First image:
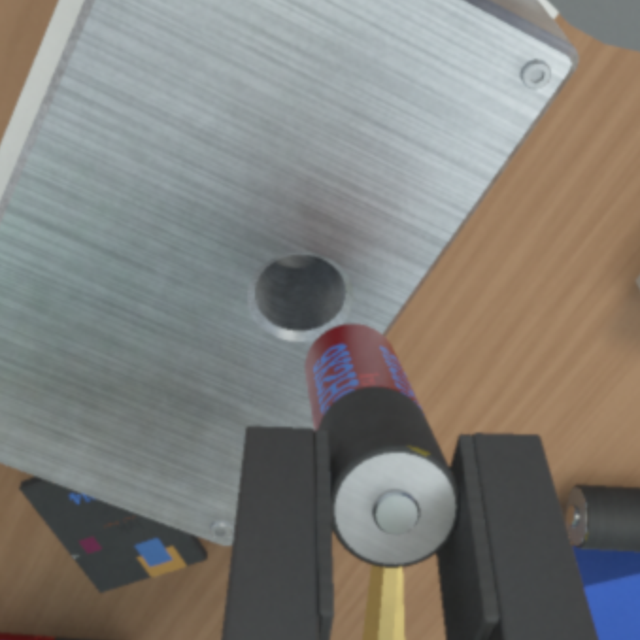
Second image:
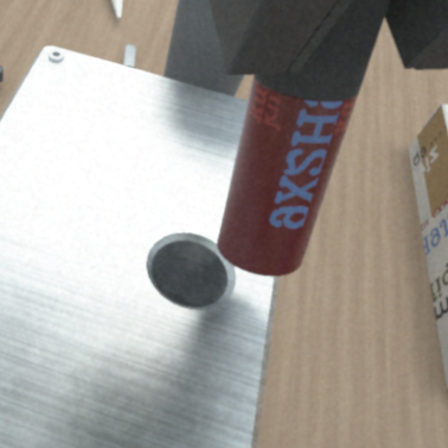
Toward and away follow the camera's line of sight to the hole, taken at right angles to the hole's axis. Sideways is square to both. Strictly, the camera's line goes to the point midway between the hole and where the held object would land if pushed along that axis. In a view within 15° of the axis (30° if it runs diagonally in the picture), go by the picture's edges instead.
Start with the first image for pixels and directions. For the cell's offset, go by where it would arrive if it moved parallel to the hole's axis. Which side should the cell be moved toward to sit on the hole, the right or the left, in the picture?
left
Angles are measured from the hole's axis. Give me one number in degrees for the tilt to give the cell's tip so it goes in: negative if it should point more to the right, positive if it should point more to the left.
-3°
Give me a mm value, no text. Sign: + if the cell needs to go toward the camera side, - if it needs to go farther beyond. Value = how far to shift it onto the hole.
5.6
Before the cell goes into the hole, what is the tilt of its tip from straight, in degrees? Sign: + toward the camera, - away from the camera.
-19°
